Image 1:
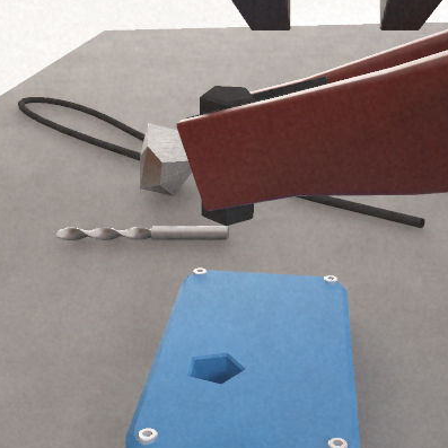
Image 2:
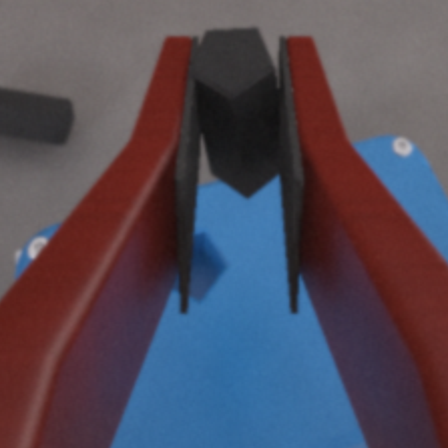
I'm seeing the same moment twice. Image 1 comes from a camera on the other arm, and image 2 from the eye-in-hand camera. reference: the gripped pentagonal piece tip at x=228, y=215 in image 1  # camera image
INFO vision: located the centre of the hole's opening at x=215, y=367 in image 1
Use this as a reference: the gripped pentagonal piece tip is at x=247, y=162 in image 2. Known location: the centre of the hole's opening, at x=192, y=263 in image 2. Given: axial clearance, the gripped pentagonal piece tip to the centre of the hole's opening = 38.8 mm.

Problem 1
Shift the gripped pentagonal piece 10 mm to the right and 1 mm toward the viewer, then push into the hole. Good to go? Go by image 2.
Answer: Not yet. That move goes the wrong way. Tilt the gripped pentagonal piece's rear end 6° to the right, pivoting on its leading end. Turn it 16° anticlockwise, as seen from its rear end. Shift the gripped pentagonal piece 10 mm to the left and 1 mm toward the viewer. Then guide it straight in.
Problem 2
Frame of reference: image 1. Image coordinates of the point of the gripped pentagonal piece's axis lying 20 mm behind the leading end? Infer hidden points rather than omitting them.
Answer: x=228, y=141
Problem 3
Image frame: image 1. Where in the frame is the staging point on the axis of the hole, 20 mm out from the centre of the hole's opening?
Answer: x=216, y=299
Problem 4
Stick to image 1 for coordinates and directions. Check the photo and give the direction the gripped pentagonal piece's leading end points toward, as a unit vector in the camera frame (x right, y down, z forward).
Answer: [-0.07, 0.86, 0.51]
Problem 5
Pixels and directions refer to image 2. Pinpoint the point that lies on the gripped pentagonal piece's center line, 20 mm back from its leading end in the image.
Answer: x=238, y=100
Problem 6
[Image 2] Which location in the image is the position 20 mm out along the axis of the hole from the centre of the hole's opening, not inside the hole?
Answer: x=190, y=219
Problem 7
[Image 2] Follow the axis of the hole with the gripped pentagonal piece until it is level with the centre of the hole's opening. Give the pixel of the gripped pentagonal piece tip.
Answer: x=241, y=256
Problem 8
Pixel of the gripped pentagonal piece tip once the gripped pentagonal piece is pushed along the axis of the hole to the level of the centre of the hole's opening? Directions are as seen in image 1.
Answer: x=225, y=347
